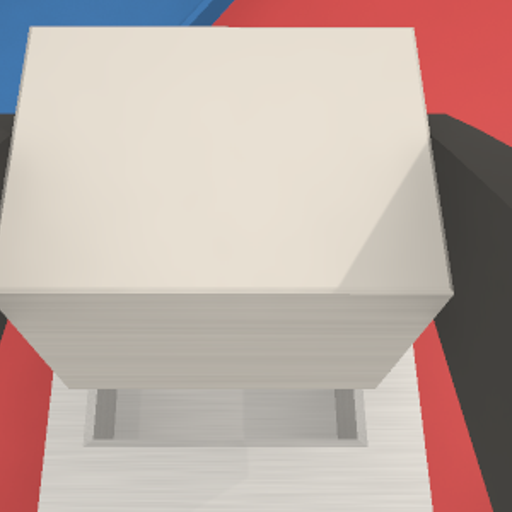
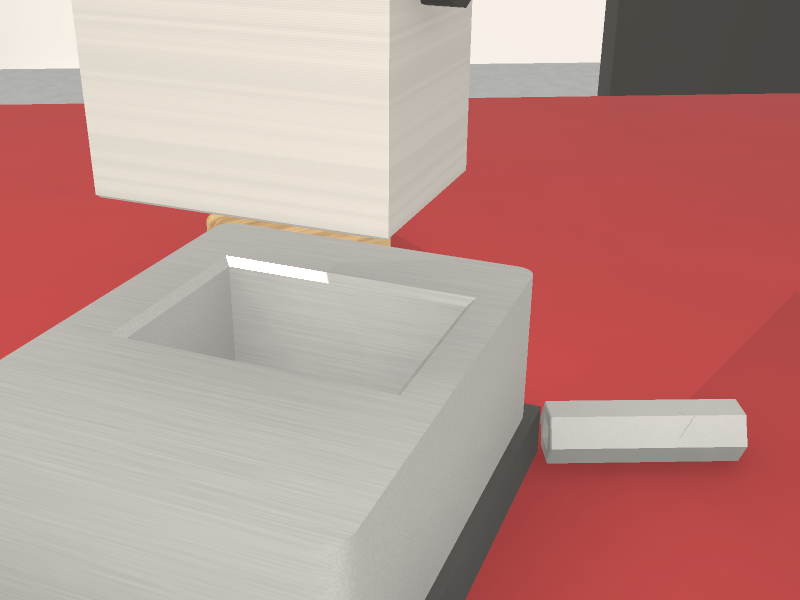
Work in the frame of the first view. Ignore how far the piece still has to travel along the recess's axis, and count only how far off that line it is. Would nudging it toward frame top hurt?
Yes
